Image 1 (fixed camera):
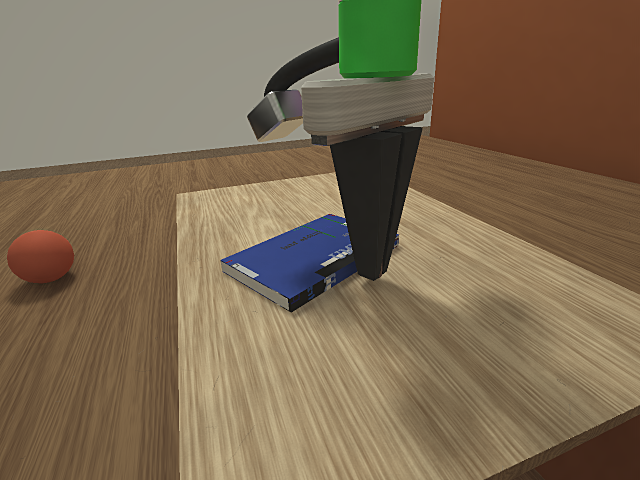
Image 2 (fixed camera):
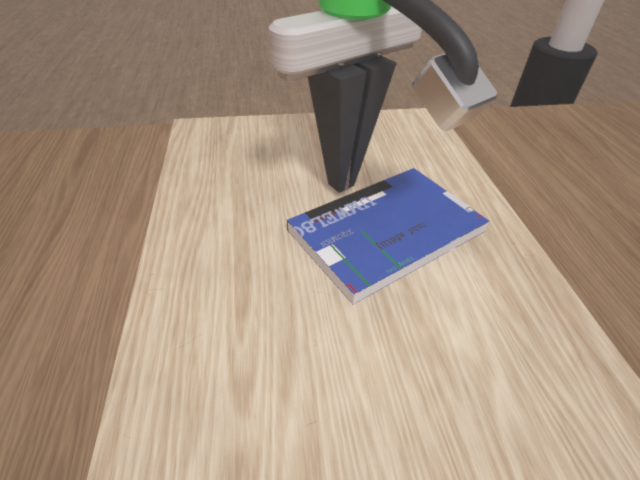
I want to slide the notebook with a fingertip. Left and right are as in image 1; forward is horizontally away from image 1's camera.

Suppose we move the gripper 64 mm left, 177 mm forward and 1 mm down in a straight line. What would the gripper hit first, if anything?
The notebook
